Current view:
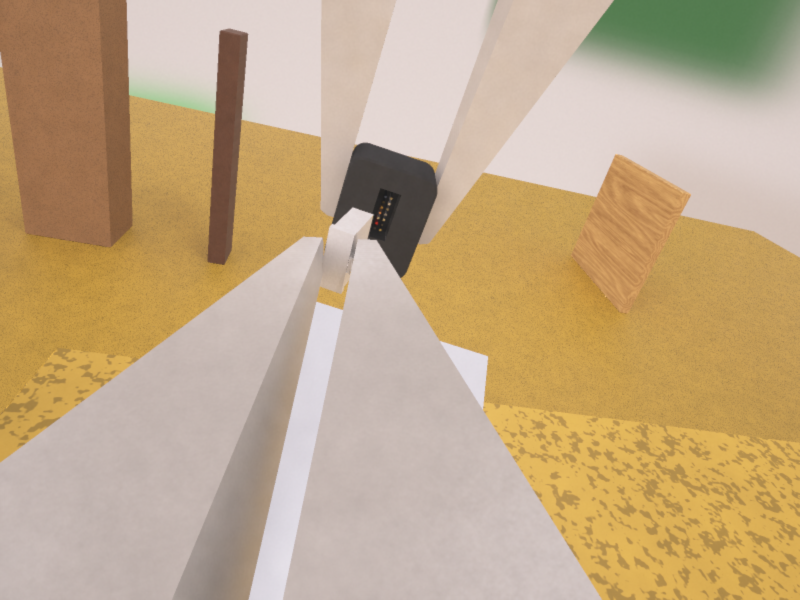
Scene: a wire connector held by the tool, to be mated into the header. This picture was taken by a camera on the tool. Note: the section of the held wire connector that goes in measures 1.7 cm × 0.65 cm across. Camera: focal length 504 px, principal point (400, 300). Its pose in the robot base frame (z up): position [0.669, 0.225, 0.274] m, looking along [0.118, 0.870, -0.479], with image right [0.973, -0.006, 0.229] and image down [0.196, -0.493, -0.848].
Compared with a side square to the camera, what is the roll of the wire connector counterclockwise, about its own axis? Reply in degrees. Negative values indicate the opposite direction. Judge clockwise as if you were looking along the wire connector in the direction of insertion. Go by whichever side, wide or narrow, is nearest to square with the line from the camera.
25
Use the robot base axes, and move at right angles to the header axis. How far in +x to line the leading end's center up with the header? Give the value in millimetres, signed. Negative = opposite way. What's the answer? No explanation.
7
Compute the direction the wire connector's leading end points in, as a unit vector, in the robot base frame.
[0.24, 0.97, 0.04]
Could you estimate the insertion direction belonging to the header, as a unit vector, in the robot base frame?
[0.00, 1.00, 0.05]
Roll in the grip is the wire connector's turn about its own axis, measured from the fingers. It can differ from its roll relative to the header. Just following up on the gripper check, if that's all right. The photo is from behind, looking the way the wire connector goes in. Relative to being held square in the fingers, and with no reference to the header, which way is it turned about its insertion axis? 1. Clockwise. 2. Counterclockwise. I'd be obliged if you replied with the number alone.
1
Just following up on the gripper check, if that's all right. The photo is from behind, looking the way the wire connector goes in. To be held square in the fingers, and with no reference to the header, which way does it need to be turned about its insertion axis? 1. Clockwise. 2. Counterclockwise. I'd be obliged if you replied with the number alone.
2
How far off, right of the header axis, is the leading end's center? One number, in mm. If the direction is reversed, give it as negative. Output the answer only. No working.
-7
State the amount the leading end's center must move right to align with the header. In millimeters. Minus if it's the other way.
7
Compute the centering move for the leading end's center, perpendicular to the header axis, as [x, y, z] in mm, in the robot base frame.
[7.1, 0.0, 0.3]
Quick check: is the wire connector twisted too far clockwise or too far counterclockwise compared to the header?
counterclockwise
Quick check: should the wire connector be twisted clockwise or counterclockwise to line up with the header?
clockwise
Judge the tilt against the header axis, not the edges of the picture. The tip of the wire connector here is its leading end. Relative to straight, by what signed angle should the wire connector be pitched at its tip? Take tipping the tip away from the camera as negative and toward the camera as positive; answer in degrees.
+2°
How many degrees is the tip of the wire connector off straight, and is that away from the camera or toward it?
2°, away from the camera
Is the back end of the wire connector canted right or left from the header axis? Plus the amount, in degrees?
left, 14°
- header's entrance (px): (382, 215)
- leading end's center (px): (357, 236)
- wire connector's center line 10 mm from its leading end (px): (346, 248)
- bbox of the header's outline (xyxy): [364, 188, 401, 241]
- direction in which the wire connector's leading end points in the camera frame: [0.24, -0.46, 0.85]
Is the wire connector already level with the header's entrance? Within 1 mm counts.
no
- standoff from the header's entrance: 19 mm
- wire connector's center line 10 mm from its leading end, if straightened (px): (354, 251)
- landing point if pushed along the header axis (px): (361, 211)
